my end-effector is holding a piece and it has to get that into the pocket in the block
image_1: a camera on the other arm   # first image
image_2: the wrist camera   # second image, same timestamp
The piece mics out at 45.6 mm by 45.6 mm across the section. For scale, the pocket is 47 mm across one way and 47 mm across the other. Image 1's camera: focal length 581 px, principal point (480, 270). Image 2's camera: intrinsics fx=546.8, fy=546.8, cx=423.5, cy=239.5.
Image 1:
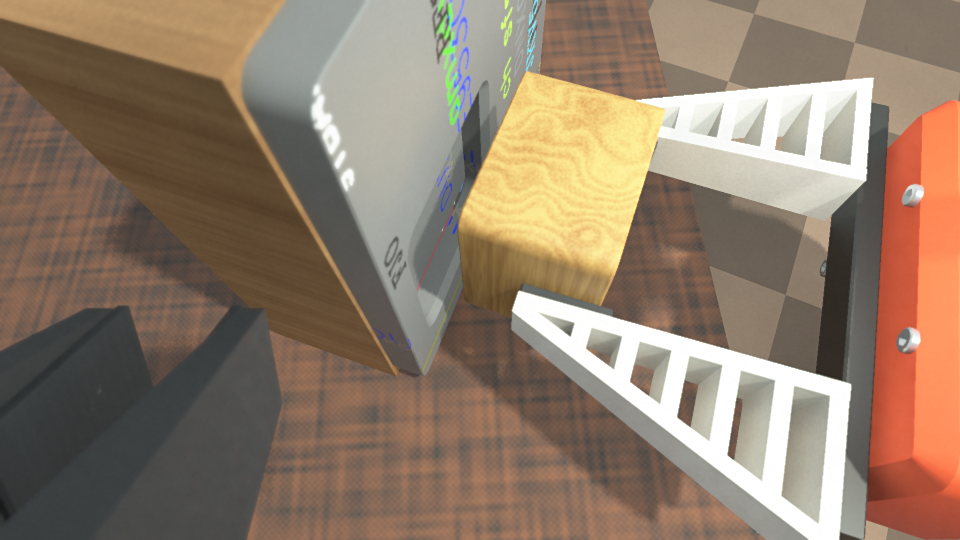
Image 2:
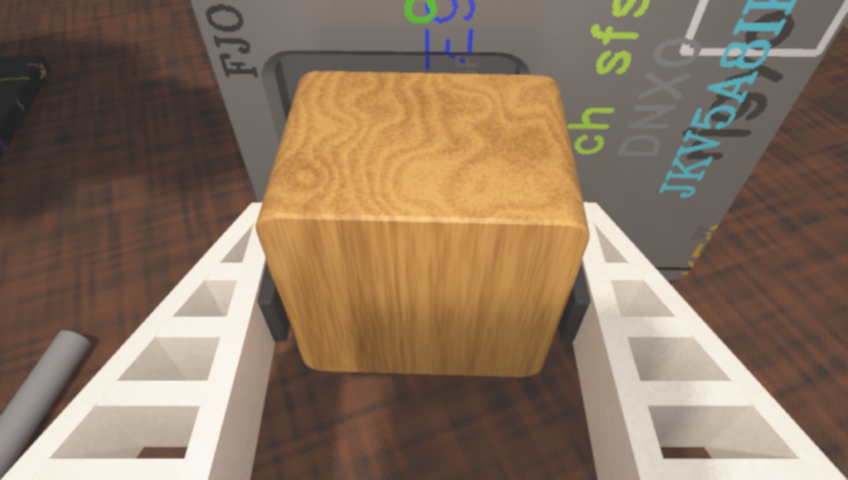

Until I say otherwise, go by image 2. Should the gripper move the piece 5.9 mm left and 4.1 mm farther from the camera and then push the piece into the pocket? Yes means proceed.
Yes. It's already straight, so go ahead.
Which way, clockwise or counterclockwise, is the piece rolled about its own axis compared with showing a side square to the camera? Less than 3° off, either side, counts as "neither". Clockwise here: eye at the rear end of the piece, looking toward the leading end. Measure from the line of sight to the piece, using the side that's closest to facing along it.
neither
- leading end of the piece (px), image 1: (493, 194)
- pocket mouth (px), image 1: (456, 212)
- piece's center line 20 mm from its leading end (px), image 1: (569, 217)
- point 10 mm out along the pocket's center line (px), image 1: (493, 223)
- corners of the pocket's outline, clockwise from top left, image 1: (486, 80), (488, 190), (431, 325), (409, 246)
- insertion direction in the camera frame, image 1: [-0.94, -0.30, 0.17]
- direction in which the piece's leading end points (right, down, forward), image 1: [-0.93, -0.31, 0.17]
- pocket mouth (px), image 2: (399, 158)
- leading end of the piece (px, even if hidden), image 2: (427, 170)
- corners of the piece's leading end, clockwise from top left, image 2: (297, 71), (560, 76), (523, 243), (331, 238)
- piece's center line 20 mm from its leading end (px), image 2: (424, 248)
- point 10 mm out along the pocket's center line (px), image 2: (397, 191)
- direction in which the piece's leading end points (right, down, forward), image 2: [0.03, -0.77, 0.64]
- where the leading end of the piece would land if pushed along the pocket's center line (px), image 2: (428, 144)
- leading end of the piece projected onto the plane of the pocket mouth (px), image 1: (464, 185)
